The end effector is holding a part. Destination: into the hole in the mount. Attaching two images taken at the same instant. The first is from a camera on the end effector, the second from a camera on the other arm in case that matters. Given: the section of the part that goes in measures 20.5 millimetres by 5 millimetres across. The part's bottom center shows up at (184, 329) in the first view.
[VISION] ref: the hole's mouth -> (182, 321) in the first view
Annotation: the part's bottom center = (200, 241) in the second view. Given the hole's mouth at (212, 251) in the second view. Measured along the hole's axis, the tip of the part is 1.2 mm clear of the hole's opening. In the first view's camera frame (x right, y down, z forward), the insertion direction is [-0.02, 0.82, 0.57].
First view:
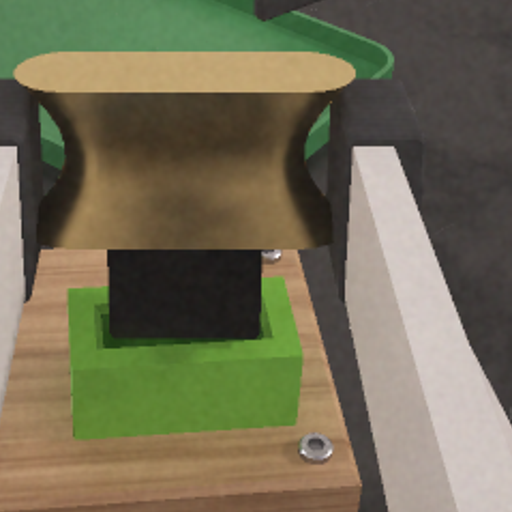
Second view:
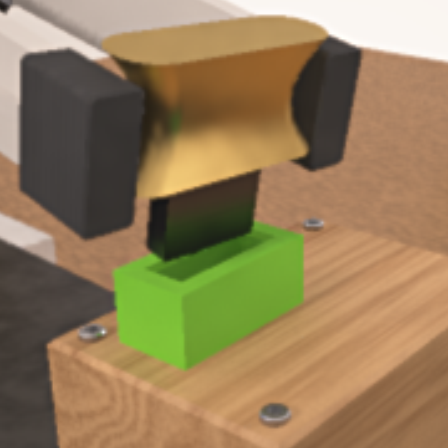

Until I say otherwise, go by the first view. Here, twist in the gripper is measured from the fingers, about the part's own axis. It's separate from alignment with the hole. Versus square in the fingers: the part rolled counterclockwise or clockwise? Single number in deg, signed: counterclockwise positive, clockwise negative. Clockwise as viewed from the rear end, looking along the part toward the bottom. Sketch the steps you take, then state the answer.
Across its bottom, its midline runs from (114, 329) to (255, 329)
Square in the fingers, that would run from (114, 329) to (255, 329)
So it's rolled about 0°
Final answer: 0
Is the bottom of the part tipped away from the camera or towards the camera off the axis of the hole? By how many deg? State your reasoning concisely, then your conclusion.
Bottom at (184, 329)
30 mm back along its center line: (184, 129)
If it were straight, that would be at (190, 152)
The difference has a component of 26.1 px away from the camera
At about 4.62 px/mm, that's 26.1 / 4.62 = 5.6 mm
Its rear end leans asin(5.6 / 30) = 11° that way, so its bottom points towards the camera
Final answer: towards, 11 deg
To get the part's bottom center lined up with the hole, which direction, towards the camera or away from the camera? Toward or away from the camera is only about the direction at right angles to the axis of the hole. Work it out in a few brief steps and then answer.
The first view: bottom at (184, 329), hole at (182, 321)
The second view: bottom at (200, 241), hole at (212, 251)
Let g be the gap along the axis, d the offset away from the first view's camera, and s the offset to the right in the first view
s ≈ 0.4 mm
In the first view it looks -1.1 mm out along the axis: 0.73 g + 0.69 d = -1.1
In the second view it looks 1.9 mm out along the axis: 0.92 g - 0.31 d - 0.25 s = 1.9
Solving: g = 1.2 mm, d = -2.9 mm
Final answer: away
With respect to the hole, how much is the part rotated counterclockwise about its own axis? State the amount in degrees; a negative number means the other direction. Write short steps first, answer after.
Across its bottom, its midline runs from (114, 329) to (255, 329)
Matched to the hole, that would run from (114, 333) to (254, 324)
So it's rolled about 6° clockwise
Final answer: -6
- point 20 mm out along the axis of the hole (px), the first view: (185, 208)
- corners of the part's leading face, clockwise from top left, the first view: (115, 319), (254, 319), (256, 338), (113, 338)
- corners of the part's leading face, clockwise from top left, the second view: (147, 250), (232, 222), (249, 233), (165, 263)
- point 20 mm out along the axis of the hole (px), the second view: (208, 143)
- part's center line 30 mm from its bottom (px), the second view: (218, 84)
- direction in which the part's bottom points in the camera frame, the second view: [-0.16, 0.88, 0.45]
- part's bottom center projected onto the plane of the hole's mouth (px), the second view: (200, 248)
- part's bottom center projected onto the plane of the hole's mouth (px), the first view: (184, 335)
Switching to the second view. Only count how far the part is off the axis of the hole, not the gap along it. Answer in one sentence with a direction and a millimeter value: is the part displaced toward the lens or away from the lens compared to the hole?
It is displaced 2.0 mm away from the lens.
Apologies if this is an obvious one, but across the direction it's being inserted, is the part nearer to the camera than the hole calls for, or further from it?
further
